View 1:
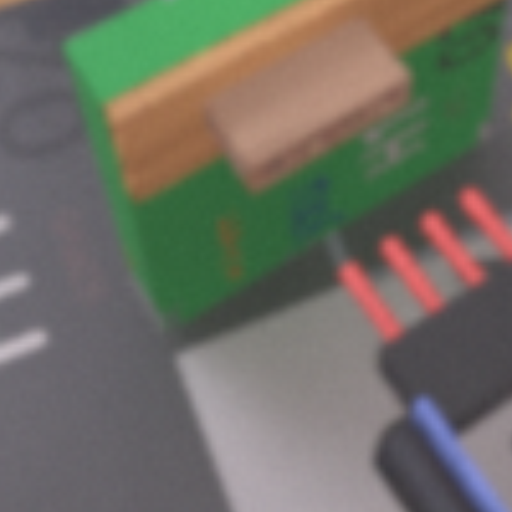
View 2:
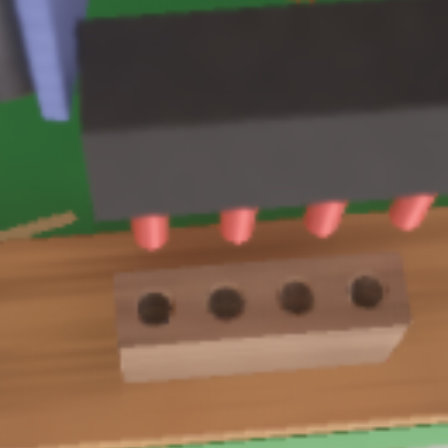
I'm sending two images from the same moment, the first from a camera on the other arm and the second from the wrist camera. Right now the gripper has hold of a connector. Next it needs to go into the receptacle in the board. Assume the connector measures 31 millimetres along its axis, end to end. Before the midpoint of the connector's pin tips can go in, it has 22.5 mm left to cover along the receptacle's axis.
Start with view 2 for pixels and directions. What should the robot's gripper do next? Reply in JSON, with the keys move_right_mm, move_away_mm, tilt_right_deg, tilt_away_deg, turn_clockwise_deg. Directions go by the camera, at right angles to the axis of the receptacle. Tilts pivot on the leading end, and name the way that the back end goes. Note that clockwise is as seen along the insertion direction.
{"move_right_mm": 0.0, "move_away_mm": 0.1, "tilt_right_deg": 0, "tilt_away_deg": 0, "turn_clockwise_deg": 0}
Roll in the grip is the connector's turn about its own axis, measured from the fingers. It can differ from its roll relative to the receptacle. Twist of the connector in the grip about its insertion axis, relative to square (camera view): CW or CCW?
CCW
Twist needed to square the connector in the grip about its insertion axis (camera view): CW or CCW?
CW
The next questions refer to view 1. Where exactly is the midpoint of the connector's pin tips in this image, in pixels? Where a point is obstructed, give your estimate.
[408, 232]
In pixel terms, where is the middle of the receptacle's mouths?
[332, 133]
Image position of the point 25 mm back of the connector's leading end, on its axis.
[502, 354]
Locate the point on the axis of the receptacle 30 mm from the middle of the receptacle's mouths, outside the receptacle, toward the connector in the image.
[435, 267]
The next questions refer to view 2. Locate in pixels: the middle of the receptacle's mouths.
[261, 298]
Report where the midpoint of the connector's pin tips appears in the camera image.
[278, 223]
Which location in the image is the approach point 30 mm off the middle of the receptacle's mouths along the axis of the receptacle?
[287, 189]
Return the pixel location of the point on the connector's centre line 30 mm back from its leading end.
[317, 60]
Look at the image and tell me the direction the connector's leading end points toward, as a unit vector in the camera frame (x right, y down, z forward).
[0.00, 0.36, 0.93]
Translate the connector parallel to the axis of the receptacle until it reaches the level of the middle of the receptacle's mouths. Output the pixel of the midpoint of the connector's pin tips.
[260, 299]
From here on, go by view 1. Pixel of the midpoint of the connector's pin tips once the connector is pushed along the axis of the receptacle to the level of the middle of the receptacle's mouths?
[332, 133]
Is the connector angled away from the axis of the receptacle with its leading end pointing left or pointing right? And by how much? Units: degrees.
left, 0.2°
